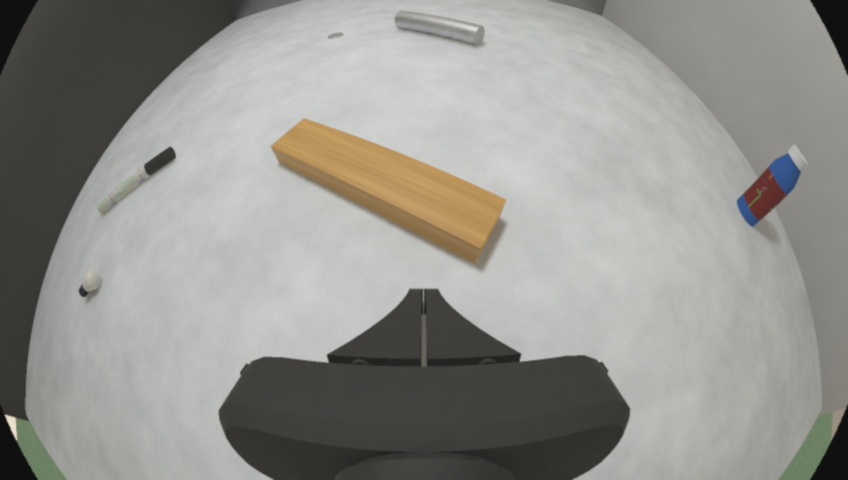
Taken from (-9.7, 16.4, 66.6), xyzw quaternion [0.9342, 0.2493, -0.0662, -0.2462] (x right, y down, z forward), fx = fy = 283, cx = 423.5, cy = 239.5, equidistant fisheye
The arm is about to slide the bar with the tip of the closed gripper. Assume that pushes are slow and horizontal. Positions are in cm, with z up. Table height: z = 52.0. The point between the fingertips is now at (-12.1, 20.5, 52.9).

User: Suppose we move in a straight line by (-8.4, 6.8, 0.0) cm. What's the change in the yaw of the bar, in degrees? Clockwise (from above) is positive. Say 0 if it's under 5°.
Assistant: -20

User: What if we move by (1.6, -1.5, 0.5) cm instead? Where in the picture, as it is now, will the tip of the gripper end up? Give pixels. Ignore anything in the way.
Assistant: (436, 330)

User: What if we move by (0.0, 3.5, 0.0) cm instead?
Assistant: (455, 239)

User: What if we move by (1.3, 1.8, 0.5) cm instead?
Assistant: (463, 271)
